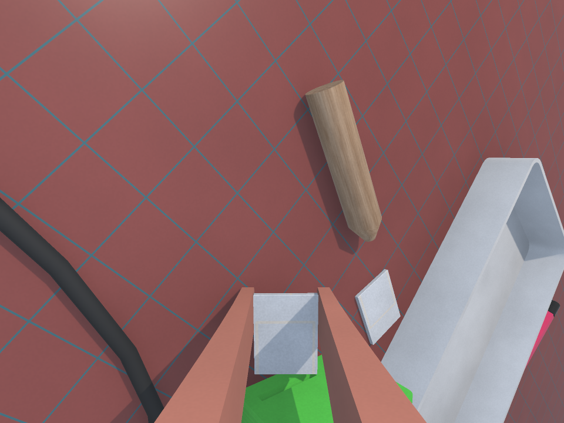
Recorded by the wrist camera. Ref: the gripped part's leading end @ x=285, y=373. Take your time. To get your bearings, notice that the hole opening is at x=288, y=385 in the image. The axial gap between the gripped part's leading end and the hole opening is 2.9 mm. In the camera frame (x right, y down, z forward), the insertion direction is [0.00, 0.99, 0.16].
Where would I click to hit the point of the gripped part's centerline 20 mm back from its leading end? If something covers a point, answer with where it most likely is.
x=285, y=324
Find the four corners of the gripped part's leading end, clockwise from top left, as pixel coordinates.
x=254, y=371, x=316, y=371, x=317, y=374, x=254, y=374
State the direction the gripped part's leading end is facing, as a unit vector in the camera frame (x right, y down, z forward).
[0.00, 0.99, 0.16]
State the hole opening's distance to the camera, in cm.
15.2 cm
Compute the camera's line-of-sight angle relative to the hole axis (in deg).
55
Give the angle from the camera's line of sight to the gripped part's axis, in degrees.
57
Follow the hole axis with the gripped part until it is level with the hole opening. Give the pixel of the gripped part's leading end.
x=285, y=379
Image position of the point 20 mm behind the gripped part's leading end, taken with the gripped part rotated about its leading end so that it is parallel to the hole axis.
x=285, y=324
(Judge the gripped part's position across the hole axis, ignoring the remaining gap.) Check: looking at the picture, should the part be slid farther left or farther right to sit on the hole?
Farther right
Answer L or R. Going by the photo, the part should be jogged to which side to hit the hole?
R
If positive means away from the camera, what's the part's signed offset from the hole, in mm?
+3.2 mm
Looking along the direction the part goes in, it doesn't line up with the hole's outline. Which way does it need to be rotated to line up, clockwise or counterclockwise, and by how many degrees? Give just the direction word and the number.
counterclockwise 36
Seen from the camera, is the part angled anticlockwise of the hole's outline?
No
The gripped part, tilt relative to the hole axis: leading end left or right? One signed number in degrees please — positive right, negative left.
0
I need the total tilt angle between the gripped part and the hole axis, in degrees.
0
